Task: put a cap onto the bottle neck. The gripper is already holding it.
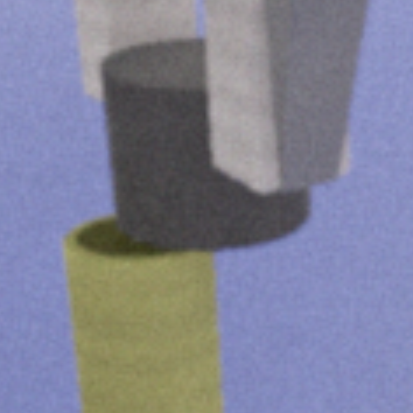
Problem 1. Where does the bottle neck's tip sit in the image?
(138, 235)
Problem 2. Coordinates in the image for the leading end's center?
(214, 218)
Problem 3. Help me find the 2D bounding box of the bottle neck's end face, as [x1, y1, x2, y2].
[61, 210, 214, 262]
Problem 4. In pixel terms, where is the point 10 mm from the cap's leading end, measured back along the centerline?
(204, 77)
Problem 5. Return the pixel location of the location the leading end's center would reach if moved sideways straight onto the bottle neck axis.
(138, 232)
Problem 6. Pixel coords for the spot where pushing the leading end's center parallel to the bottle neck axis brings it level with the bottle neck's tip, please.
(214, 221)
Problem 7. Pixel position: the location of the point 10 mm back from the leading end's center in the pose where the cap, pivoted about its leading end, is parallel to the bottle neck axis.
(206, 77)
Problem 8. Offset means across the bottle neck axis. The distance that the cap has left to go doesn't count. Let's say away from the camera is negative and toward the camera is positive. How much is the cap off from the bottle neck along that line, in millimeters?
-2.4 mm
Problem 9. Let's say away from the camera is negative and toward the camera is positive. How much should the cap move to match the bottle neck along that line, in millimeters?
+2.4 mm
